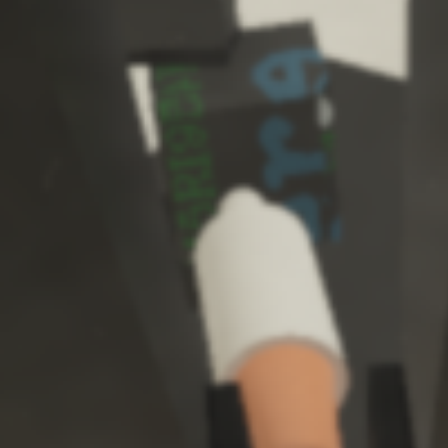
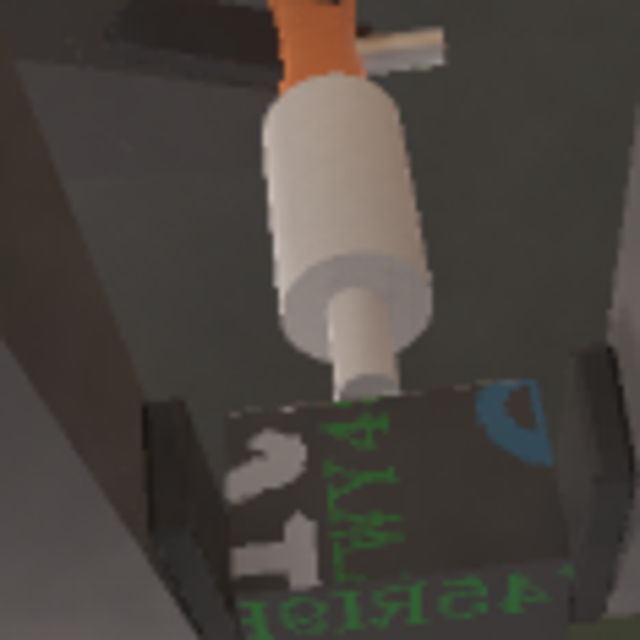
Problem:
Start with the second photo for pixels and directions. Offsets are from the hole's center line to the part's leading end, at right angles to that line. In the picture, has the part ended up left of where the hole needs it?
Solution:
Yes

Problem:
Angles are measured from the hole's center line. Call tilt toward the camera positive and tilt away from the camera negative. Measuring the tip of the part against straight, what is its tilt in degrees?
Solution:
+3°

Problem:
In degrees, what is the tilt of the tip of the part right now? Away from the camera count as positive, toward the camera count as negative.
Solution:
-3°

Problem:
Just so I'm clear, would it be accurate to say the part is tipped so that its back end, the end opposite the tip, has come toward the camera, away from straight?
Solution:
No
